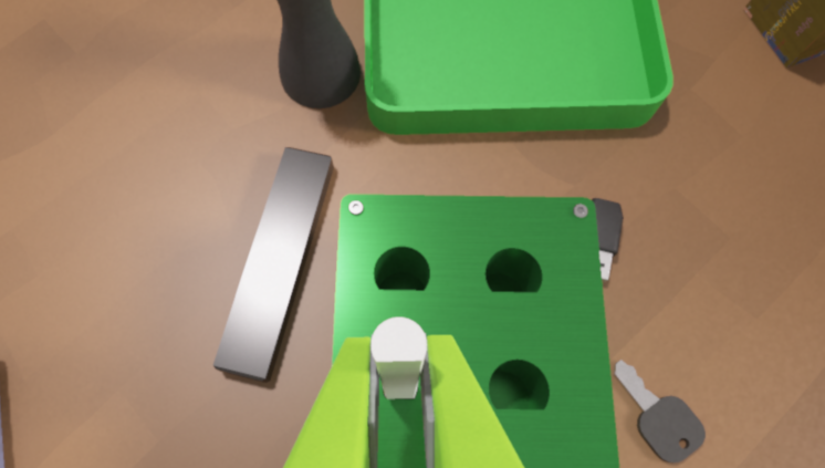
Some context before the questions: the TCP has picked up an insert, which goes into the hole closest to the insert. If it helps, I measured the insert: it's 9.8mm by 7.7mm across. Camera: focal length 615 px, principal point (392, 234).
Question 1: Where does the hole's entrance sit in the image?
(399, 387)
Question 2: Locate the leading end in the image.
(400, 388)
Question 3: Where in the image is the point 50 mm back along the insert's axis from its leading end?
(399, 368)
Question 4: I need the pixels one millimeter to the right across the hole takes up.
3.2
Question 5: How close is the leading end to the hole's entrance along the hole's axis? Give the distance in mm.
Hard to tell from nearly end-on: probably 2 to 23 mm. A side view would help.
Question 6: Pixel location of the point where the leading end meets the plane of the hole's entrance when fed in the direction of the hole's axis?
(400, 390)
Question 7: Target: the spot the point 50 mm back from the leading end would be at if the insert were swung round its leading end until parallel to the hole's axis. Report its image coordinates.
(399, 368)
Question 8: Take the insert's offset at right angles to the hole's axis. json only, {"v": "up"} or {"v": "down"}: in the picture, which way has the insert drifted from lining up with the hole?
{"v": "down"}
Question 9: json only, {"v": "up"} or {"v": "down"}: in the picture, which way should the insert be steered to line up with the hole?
{"v": "up"}
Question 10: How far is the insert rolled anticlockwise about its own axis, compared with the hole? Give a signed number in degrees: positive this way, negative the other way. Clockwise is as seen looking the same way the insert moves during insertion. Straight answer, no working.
2
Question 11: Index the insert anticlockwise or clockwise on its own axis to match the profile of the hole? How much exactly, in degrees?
clockwise, 2°
